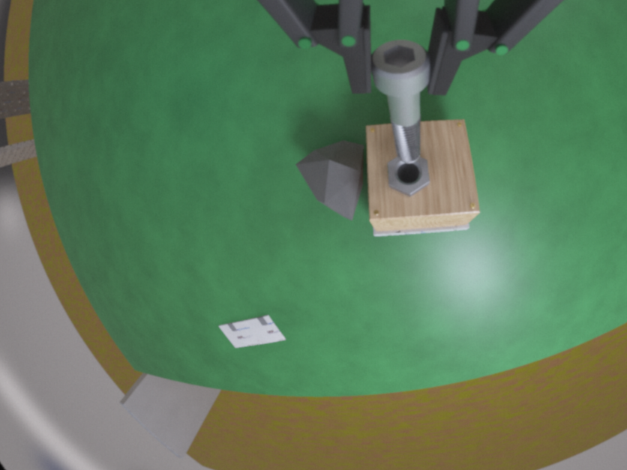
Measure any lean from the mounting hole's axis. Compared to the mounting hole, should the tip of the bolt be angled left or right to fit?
Left.
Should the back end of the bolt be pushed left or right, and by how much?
Right, 2.6°
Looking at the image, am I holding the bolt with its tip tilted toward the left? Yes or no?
No
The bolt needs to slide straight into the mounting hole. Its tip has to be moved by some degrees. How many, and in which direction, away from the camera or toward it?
3.8 degrees, away from the camera.
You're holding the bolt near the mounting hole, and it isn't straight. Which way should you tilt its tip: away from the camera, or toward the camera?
away
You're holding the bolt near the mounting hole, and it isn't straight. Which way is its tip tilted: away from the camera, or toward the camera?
toward
